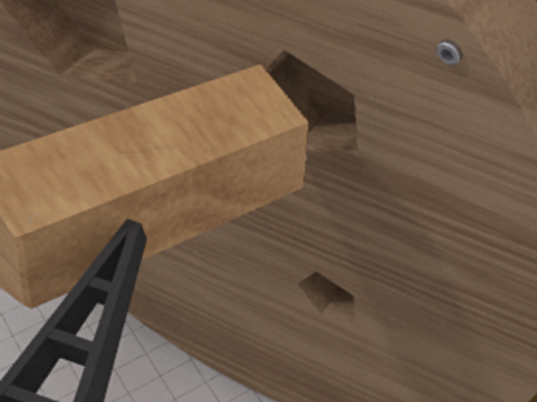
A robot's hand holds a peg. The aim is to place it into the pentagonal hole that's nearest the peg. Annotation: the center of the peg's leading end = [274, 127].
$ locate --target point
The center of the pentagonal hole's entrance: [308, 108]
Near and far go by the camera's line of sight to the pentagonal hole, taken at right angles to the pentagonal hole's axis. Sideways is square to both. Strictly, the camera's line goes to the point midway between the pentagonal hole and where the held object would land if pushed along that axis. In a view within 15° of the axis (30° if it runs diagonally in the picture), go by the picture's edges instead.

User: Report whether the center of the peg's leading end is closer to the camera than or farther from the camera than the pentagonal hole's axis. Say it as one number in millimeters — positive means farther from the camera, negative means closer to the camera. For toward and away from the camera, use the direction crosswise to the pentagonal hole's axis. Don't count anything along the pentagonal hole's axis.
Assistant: -4.0
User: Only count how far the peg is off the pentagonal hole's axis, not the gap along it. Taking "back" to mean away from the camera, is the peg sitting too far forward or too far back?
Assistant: too far forward
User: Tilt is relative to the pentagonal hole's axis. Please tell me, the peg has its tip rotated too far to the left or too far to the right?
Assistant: Too far to the right.
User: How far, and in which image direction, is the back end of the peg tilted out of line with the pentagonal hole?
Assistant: 21° to the left
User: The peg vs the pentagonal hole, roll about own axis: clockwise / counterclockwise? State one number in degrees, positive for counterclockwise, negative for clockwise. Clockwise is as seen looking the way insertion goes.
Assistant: -1
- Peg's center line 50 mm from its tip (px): [55, 212]
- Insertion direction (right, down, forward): [0.44, -0.61, 0.66]
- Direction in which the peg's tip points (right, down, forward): [0.67, -0.33, 0.67]
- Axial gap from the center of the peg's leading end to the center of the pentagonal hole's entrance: 13.2 mm
